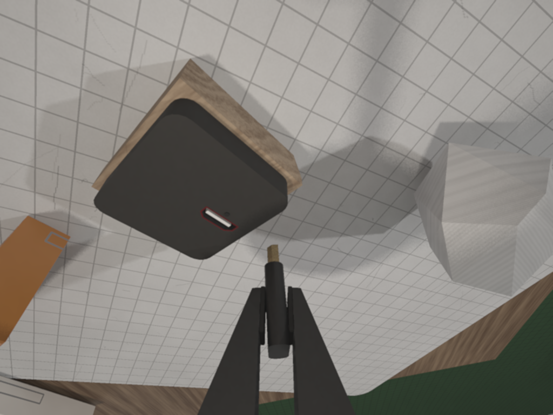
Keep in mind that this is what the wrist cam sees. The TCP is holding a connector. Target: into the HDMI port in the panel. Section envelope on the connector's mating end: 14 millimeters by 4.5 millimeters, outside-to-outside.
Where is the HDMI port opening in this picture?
(218, 220)
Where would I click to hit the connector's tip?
(272, 253)
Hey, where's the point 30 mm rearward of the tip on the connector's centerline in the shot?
(277, 326)
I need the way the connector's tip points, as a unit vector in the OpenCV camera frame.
[-0.06, -0.77, 0.63]
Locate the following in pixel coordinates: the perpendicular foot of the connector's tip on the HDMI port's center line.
(217, 222)
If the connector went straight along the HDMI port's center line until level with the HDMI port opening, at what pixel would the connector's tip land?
(272, 251)
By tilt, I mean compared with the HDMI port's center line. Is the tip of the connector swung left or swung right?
It's swung left.
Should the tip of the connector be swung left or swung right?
It should be swung right.
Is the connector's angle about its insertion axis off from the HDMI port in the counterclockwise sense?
No.
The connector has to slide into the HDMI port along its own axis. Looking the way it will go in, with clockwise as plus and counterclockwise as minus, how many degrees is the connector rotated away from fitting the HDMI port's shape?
+43°
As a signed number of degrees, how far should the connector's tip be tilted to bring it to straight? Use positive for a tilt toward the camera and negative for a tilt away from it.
-5°
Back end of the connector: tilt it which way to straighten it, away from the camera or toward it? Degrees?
Toward the camera, 5°
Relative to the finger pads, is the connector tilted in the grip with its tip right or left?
Left
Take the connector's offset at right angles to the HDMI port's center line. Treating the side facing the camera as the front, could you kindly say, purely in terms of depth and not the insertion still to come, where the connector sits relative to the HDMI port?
Behind it
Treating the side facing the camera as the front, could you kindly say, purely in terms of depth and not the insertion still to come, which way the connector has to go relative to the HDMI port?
Toward the front
